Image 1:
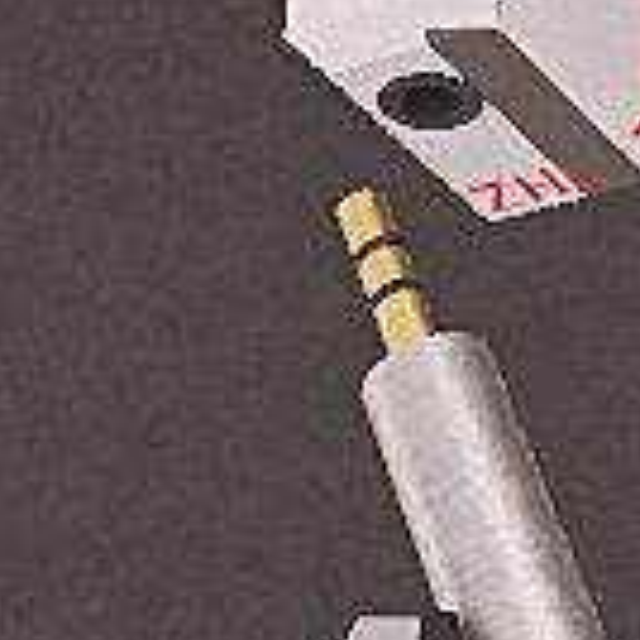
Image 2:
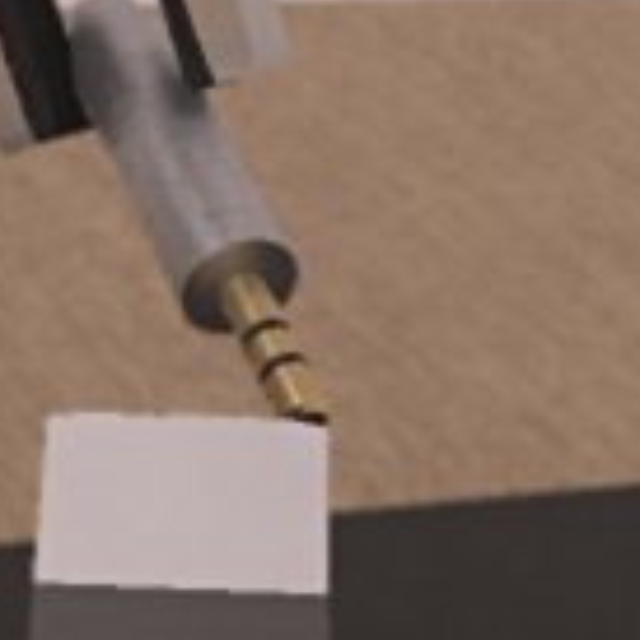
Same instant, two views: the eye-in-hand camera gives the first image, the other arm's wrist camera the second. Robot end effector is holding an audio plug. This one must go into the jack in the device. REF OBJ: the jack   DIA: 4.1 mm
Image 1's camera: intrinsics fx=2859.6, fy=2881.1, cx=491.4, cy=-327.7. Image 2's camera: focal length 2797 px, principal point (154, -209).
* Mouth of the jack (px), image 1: (430, 101)
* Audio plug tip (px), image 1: (359, 200)
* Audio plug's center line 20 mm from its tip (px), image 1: (456, 453)
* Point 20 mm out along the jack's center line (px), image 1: (419, 375)
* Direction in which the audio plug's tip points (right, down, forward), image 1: [-0.34, -0.68, 0.65]
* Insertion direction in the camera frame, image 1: [0.02, -0.77, 0.64]
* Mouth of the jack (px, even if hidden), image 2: (217, 475)
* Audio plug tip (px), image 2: (310, 424)
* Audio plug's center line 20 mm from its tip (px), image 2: (212, 233)
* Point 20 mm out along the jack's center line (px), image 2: (223, 241)
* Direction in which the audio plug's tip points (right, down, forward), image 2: [0.31, 0.52, -0.80]
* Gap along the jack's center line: 5 mm
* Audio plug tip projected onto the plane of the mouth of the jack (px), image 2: (310, 490)
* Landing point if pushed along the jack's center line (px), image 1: (363, 131)

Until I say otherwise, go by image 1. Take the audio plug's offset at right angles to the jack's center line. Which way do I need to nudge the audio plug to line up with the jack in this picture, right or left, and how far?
Right, 5 mm

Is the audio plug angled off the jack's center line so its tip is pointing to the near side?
No

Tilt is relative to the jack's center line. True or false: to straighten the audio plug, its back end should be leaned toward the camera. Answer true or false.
false

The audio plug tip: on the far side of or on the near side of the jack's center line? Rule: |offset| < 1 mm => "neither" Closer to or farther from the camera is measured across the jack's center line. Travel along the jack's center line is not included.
Far side

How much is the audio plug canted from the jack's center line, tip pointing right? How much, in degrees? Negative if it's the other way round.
-21

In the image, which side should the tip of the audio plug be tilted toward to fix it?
Right

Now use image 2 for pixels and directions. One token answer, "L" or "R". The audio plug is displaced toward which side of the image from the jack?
R
